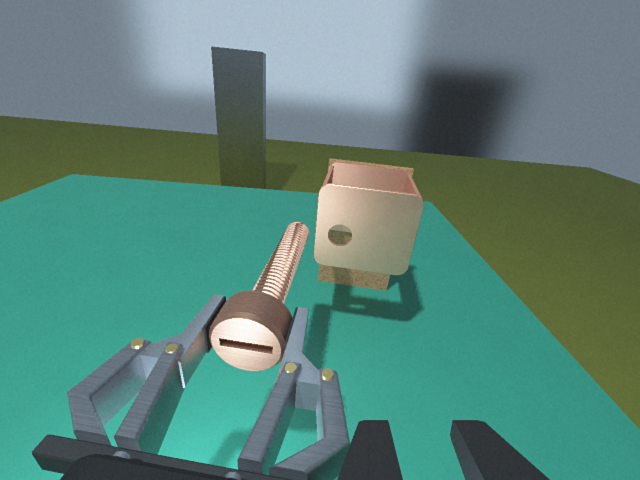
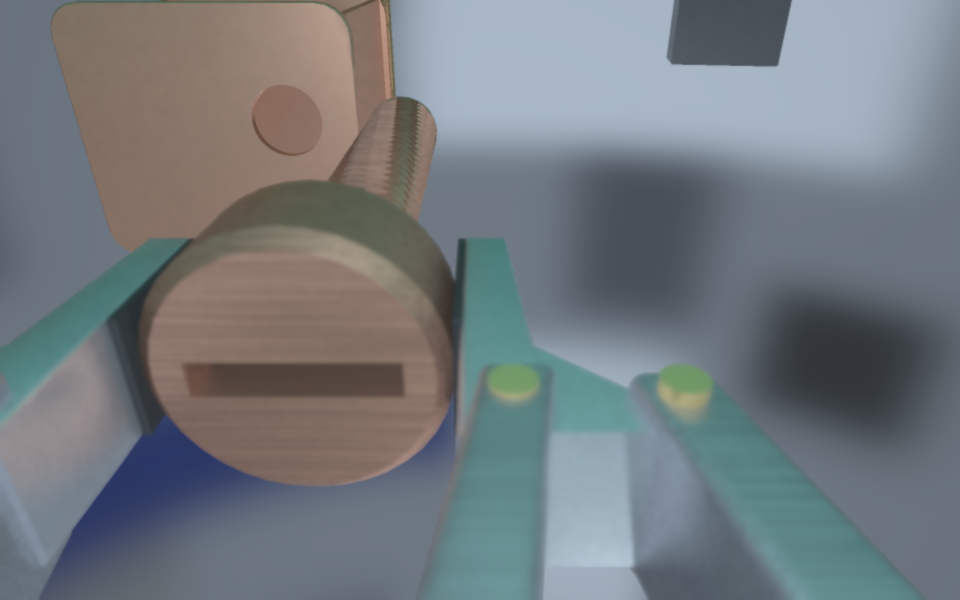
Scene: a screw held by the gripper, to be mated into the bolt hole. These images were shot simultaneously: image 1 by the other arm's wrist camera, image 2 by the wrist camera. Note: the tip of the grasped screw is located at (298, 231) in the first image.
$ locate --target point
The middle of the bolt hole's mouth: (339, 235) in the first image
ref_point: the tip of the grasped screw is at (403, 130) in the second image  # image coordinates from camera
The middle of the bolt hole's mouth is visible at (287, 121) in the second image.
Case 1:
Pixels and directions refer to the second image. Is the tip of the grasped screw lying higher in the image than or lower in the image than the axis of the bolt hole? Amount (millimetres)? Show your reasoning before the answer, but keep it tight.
Tip at (403, 130), bolt hole at (287, 121)
Gap along the axis ≈ 5.7 mm
Pushed straight in, it lands at (405, 125)
Its miss has a component of 4.4 px down in the image
Scale that way ≈ 3.42 px/mm
Offset = 4.4 / 3.42 = 1.3 mm
Answer: 1.3 mm lower
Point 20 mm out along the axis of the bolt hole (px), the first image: (337, 246)
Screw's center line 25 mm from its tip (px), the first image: (291, 246)
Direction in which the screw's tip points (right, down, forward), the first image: [0.11, -0.44, 0.89]
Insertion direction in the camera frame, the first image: [0.11, -0.44, 0.89]
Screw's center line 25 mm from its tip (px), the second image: (393, 154)
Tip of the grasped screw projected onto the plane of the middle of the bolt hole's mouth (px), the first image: (299, 228)
